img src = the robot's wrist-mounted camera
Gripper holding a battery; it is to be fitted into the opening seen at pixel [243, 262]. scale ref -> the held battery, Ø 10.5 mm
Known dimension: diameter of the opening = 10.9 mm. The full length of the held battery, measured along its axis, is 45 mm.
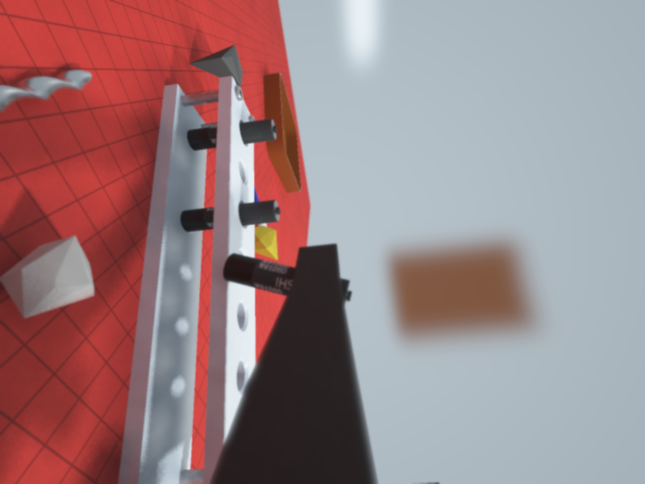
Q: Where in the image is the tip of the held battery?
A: (229, 266)
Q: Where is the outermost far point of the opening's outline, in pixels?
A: (247, 261)
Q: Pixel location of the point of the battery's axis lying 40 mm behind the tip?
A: (336, 292)
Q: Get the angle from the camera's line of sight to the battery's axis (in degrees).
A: 64°
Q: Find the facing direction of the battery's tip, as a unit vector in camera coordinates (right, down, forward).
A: [-0.96, -0.21, 0.16]
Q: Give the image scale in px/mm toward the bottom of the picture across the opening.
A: 2.3
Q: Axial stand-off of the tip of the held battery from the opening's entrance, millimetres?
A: 2.6 mm
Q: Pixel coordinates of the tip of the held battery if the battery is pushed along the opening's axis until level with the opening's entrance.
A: (223, 267)
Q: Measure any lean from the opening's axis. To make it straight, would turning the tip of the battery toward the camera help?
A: Yes
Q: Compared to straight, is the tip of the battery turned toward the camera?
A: No
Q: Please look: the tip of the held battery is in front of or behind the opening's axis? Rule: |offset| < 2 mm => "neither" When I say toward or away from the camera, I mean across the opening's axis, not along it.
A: In front
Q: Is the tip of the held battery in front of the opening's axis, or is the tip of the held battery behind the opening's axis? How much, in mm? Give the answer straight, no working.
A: In front, 21.5 mm
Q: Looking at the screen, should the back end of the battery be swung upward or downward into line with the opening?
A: upward
